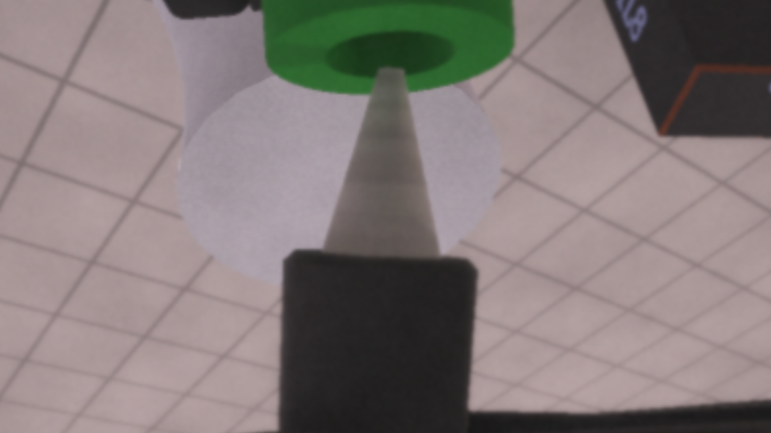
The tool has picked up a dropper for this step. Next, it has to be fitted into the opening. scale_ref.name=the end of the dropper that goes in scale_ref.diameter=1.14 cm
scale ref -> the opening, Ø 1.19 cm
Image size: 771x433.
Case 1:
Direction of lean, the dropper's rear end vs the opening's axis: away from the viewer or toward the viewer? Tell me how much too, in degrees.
9° away

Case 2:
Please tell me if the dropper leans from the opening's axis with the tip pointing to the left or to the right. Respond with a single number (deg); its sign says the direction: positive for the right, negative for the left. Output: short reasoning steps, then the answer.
Tip at (391, 70)
30 mm back along its center line: (374, 394)
If it were straight, that would be at (410, 400)
The difference has a component of 36.5 px to the left
At about 10.61 px/mm, that's 36.5 / 10.61 = 3.4 mm
Its rear end leans asin(3.4 / 30) = 7° that way, so its tip points to the right
Answer: +7

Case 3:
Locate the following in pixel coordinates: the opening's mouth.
(389, 56)

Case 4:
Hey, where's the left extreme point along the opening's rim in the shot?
(324, 60)

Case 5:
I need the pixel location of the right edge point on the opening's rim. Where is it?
(455, 51)

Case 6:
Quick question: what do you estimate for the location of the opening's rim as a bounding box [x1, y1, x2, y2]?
[324, 30, 455, 78]

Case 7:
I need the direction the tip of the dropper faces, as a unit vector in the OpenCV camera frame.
[0.05, -0.98, -0.19]

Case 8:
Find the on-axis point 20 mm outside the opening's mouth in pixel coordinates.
(402, 277)

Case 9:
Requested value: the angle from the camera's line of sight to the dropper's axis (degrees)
81

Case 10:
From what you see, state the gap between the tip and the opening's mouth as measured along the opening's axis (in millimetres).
1.2

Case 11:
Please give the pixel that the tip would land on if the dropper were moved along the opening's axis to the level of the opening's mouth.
(390, 56)
